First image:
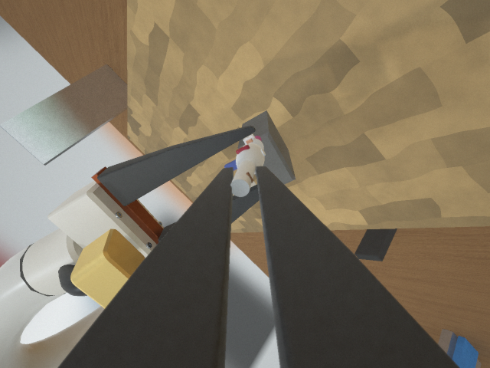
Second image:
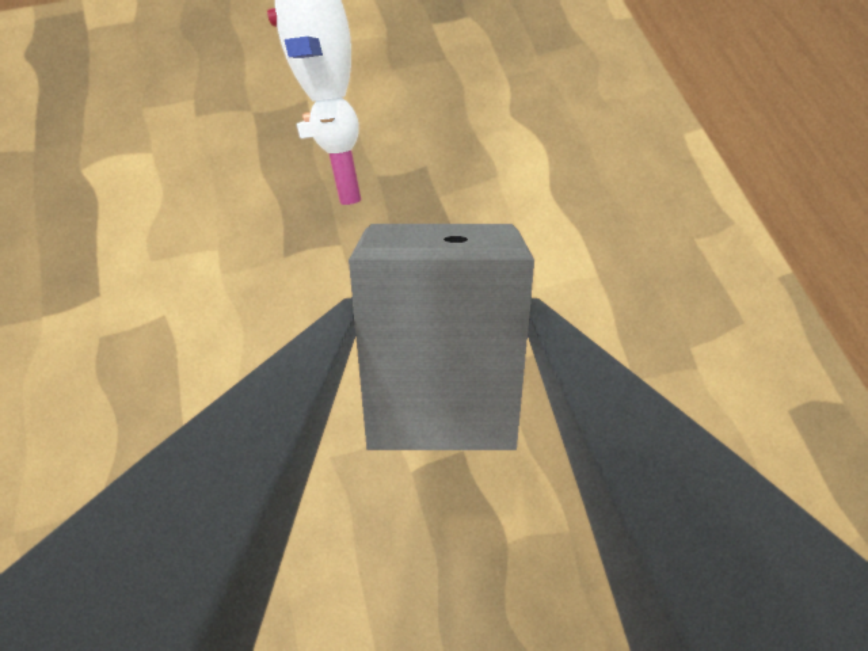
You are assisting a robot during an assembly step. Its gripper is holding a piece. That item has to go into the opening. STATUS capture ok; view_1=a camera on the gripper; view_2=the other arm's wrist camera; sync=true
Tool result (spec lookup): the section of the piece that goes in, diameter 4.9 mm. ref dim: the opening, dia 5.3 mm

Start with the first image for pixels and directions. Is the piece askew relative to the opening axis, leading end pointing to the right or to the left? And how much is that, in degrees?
5.2 degrees right

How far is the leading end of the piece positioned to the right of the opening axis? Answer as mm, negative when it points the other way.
-4

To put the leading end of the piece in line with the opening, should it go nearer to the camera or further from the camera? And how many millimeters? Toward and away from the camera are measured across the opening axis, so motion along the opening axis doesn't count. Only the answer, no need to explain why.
24 mm further

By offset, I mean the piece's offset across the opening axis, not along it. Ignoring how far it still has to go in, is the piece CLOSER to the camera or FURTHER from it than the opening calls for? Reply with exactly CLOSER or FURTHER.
CLOSER

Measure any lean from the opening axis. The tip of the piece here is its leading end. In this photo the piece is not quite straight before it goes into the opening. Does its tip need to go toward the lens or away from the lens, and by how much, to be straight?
Toward the lens, 4.9°

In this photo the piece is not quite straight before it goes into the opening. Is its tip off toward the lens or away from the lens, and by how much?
Away from the lens, 4.9°

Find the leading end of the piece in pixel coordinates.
[257, 139]

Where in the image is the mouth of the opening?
[265, 171]

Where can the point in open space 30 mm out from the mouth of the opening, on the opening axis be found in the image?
[266, 196]

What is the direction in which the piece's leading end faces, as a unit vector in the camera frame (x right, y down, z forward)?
[0.13, -0.40, 0.91]

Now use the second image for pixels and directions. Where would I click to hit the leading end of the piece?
[350, 201]

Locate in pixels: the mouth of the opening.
[455, 239]

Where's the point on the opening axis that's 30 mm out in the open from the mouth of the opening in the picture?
[458, 84]

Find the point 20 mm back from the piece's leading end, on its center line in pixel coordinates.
[330, 105]

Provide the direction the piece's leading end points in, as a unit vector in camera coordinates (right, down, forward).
[0.12, 0.87, 0.47]

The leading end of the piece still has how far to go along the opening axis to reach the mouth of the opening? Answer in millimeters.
6 mm

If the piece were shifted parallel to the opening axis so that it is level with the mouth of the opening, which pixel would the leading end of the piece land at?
[353, 229]

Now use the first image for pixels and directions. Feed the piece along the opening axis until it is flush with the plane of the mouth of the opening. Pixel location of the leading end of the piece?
[257, 136]
